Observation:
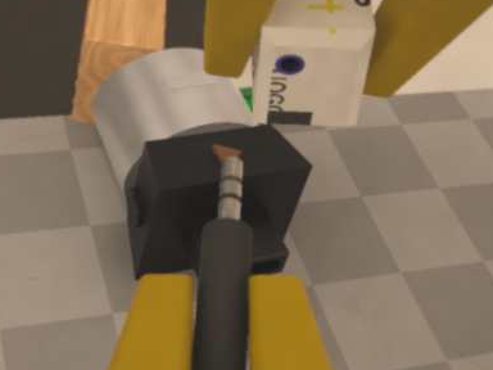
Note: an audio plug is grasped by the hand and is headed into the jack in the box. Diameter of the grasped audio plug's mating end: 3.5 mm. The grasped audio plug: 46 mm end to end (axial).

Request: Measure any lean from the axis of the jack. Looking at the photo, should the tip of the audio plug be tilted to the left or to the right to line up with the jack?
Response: To the left.
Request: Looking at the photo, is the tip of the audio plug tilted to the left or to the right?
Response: To the right.
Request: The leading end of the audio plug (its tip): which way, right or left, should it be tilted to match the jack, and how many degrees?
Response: Left, 3°
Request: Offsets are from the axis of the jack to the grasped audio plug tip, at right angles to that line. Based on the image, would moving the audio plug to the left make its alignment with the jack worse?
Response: Yes
